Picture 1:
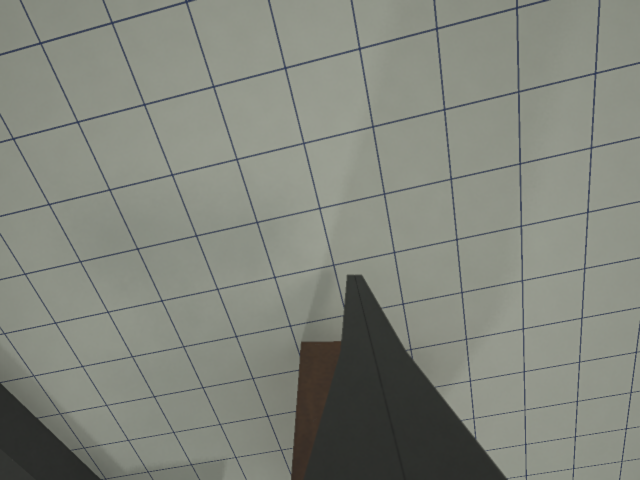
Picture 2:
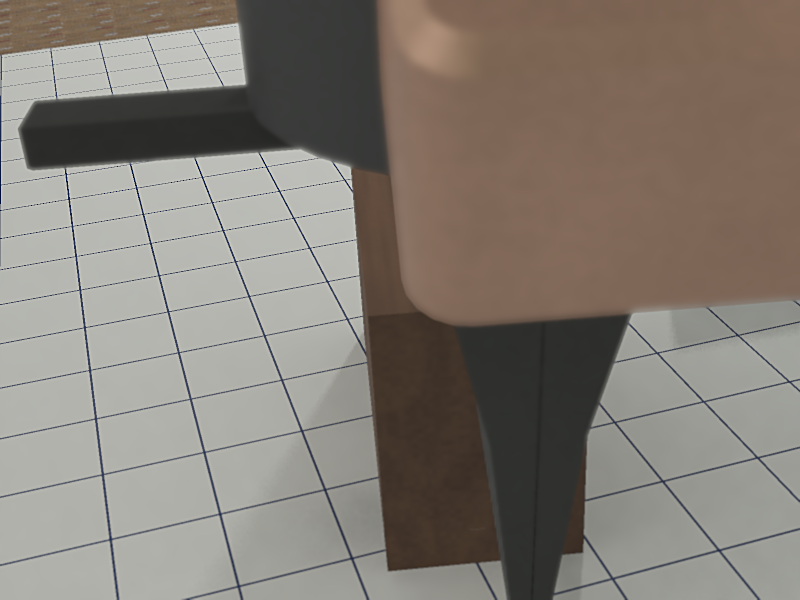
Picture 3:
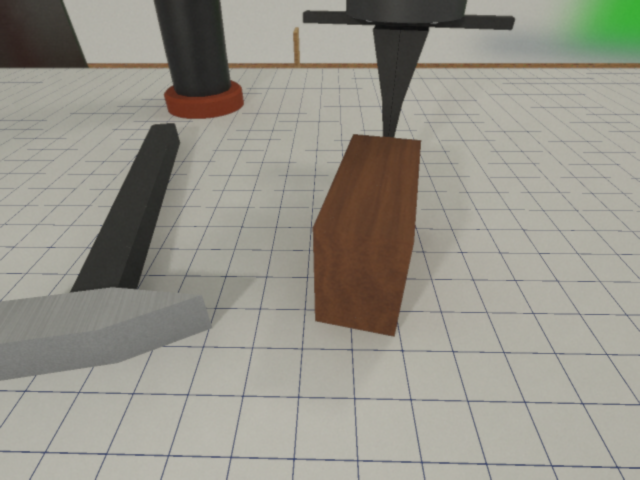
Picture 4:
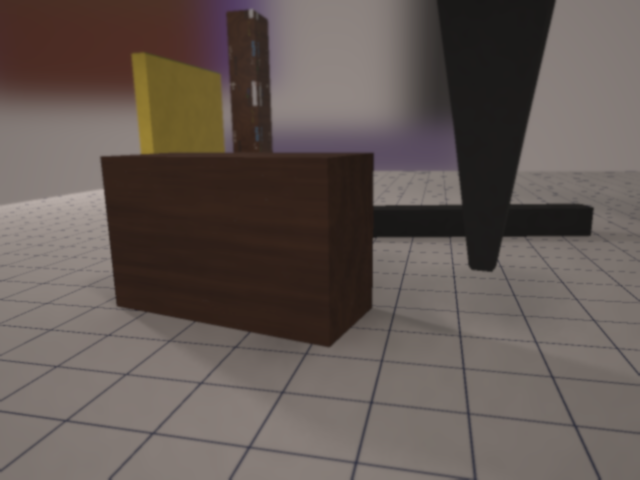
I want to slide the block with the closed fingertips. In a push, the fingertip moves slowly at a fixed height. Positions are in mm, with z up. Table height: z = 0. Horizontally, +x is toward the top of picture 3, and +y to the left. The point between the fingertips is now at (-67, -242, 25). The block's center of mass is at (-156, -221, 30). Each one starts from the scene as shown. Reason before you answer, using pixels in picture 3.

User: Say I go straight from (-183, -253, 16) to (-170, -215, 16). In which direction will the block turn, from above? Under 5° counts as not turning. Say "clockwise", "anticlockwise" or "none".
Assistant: Center of mass: (371, 224)
Path: (437, 277) to (362, 261)
Looking along the push, its line passes 15 mm left of the center of mass.
Pushing on the left turns it clockwise.
Answer: clockwise

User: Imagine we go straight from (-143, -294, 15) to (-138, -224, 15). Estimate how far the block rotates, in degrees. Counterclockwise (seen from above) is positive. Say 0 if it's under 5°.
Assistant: Center of mass: (371, 224)
Path: (489, 231) to (371, 227)
Looking along the push, its line passes 18 mm right of the center of mass.
Pushing on the right turns it counterclockwise.
Answer: 25
